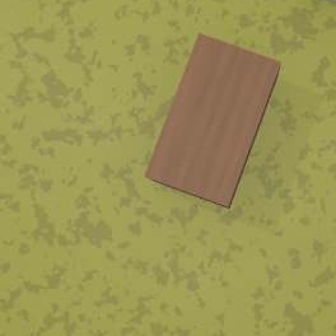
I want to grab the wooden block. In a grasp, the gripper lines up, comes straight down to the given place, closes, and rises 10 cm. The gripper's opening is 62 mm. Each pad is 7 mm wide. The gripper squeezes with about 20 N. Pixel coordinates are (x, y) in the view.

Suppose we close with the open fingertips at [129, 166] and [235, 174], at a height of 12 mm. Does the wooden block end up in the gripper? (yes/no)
no
